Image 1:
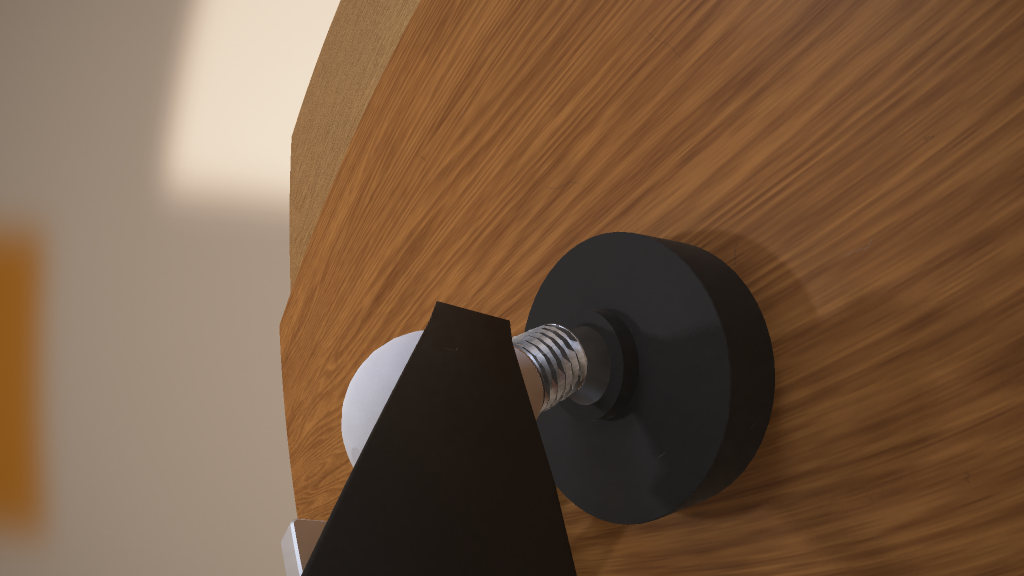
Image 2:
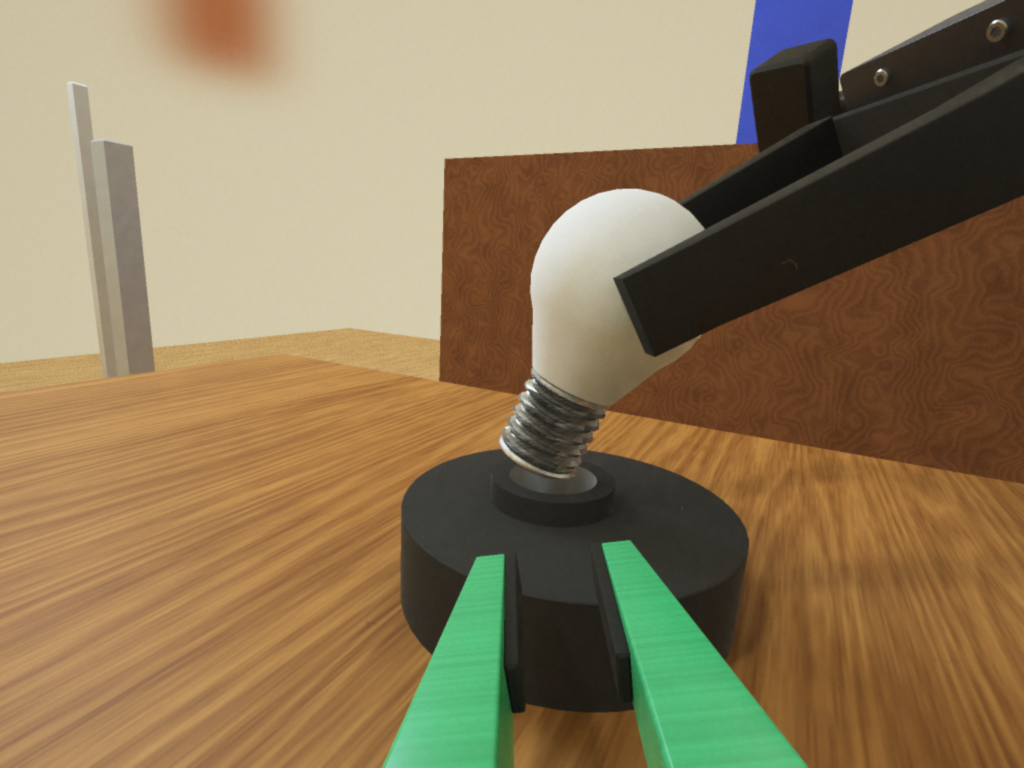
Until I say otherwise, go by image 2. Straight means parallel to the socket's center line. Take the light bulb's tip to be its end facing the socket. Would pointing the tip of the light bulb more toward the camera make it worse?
No

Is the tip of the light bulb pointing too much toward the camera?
No

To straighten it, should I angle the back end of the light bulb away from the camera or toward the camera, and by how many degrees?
Away from the camera, 3 degrees

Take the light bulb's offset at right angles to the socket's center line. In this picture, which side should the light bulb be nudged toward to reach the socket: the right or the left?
It should be nudged toward the right.

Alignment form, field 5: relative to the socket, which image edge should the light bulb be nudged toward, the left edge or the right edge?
Right edge

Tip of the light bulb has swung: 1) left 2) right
1

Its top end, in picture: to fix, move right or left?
left

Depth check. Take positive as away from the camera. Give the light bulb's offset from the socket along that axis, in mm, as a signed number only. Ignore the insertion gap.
-1.9

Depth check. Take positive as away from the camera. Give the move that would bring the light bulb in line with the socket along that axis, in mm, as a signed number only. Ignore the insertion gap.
+1.9
